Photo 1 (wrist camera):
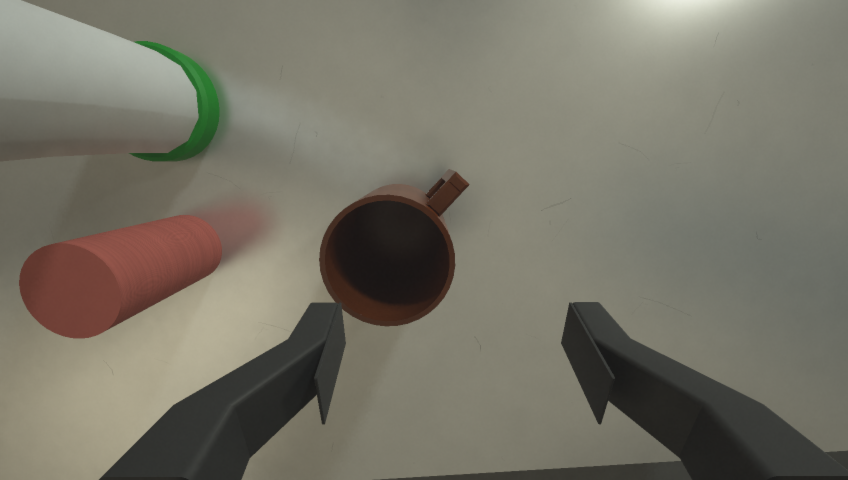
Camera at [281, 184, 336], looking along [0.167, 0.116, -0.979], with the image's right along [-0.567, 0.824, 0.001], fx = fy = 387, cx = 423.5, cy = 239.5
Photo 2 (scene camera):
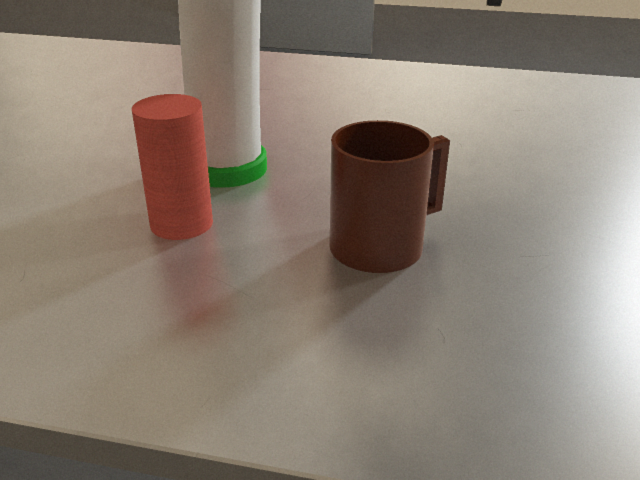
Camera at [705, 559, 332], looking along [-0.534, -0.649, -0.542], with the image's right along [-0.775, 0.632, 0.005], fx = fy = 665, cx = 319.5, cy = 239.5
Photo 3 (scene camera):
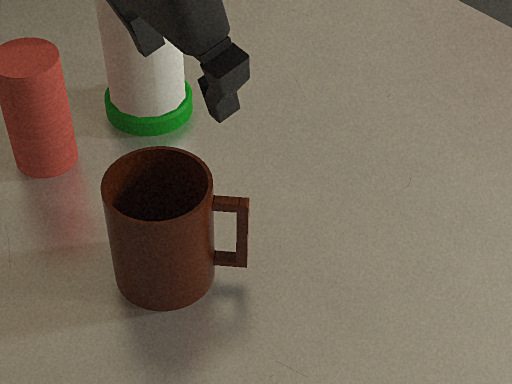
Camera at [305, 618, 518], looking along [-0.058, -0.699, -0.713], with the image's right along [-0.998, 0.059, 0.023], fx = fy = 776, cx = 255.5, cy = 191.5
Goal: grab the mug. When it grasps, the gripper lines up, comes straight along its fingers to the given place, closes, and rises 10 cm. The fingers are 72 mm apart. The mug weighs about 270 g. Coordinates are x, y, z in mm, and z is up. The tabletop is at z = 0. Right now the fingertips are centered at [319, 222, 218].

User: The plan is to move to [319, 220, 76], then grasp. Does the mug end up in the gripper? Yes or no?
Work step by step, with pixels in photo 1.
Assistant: Open fingertips: [383, 236] and [488, 236]
Their height above the table: 76 mm
Way in: clear.
The fingers overlap it by 32 mm from their tips.
Width at the pads: 8 mm
Once gripped, the pads press on it head-on.
Weight: about 270 g
Center of mass: [399, 237]
The pads can hold that.
Answer: Yes
